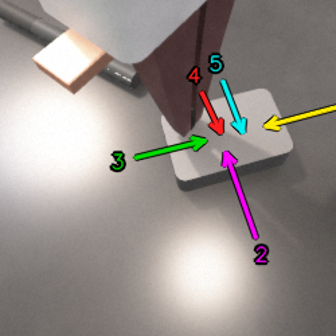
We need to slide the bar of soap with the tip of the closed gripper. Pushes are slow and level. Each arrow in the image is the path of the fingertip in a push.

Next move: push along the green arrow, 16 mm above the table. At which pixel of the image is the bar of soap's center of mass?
(224, 138)

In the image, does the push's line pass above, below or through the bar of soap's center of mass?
Through it

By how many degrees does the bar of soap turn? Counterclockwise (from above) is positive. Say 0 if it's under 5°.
0
